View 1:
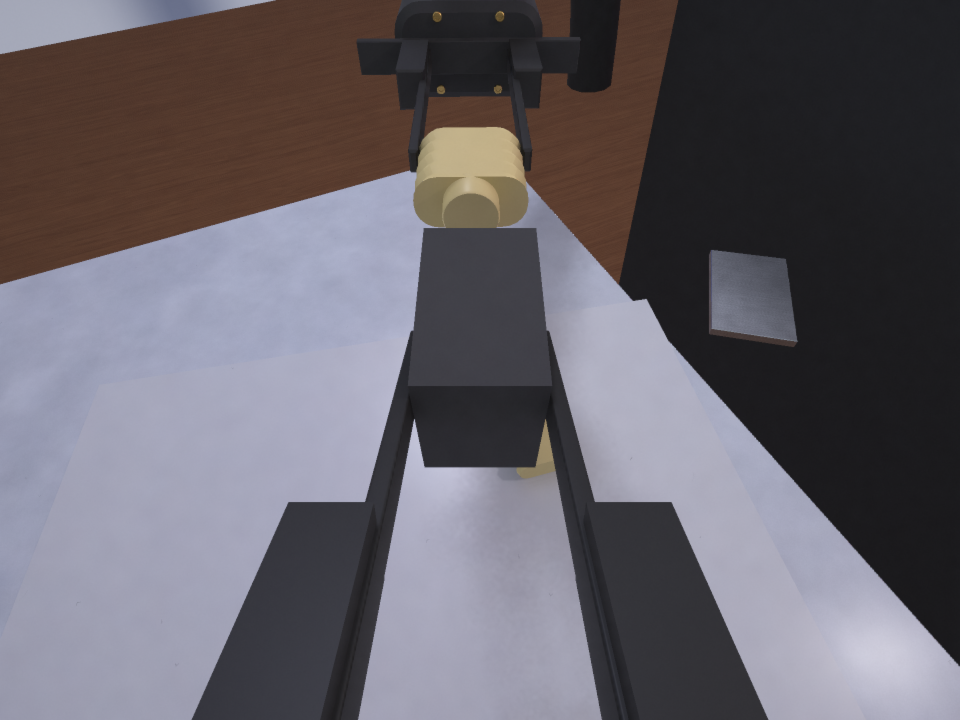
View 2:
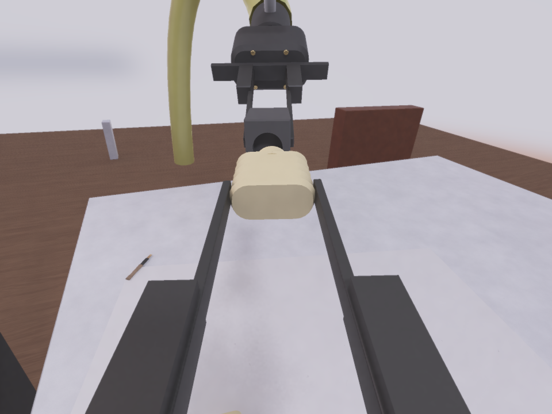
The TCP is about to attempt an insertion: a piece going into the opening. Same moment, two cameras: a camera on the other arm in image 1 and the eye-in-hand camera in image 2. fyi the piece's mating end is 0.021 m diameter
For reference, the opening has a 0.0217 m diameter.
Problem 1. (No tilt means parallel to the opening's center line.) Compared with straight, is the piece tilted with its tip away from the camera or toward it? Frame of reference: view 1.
It's tilted with its tip toward the camera.
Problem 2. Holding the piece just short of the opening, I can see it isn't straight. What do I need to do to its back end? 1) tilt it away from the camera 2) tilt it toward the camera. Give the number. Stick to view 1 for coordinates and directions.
2
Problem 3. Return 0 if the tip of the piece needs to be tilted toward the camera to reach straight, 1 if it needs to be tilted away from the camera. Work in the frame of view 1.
1
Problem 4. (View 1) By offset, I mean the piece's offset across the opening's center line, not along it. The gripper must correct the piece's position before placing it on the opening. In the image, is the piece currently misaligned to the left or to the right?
To the left
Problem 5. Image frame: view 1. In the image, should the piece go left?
No
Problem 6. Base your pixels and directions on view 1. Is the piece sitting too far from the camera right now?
Yes
